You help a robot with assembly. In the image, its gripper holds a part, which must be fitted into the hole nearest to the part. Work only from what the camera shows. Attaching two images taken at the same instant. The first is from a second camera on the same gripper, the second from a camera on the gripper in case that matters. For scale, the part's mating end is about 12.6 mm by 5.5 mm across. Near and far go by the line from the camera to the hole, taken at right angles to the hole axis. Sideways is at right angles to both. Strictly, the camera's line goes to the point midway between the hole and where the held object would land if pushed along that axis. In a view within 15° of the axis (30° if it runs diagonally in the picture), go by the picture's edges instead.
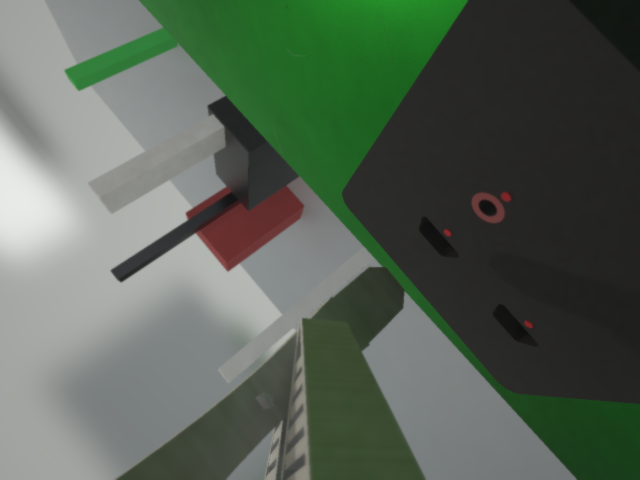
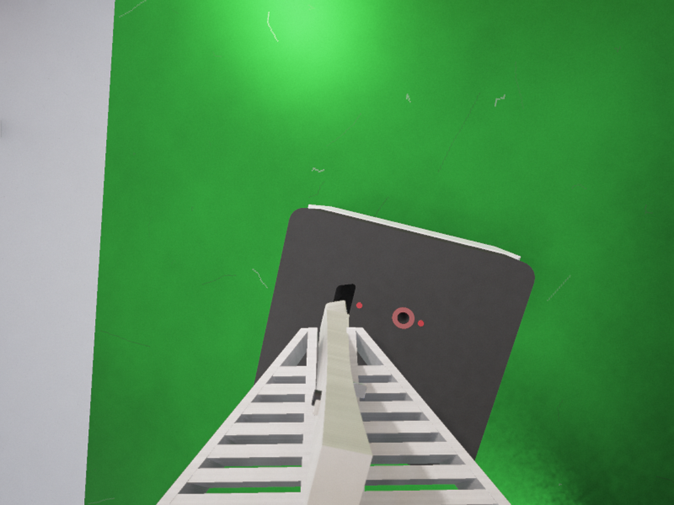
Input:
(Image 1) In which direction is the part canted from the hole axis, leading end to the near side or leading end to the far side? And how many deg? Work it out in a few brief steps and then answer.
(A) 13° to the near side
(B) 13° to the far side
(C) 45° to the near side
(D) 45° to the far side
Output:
If it were straight, the part would be seen about 65° from end-on
It's seen about 52° from end-on
Its back end leans 65 - 52 = 13° to the near side, so its leading end points to the far side
Answer: B
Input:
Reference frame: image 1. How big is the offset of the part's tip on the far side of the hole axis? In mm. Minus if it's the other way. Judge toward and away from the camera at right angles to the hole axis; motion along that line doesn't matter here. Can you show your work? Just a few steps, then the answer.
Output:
Image 1: leading end at [391, 280], hole at [436, 239]
Image 2: leading end at [331, 314], hole at [342, 300]
Let g be the gap along the axis, d the offset away from image 1's camera, and s the offset downward in image 1
s ≈ 0.1 mm
In image 1 it looks 14.6 mm out along the axis: 0.83 g + 0.56 d = 14.6
In image 2 it looks 0.0 mm across the axis (right is positive): -0.87 d + 0.5 s = 0.0
Solving: g = 17.6 mm, d = 0.1 mm
Answer: 0.1
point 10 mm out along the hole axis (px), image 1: [411, 262]
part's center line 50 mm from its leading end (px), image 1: [228, 431]
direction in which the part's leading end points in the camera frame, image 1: [0.68, -0.47, 0.57]
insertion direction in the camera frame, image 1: [0.73, -0.57, 0.37]
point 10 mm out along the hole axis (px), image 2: [337, 307]
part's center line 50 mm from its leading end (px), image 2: [332, 404]
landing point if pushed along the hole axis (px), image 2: [342, 300]
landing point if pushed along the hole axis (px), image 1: [436, 240]
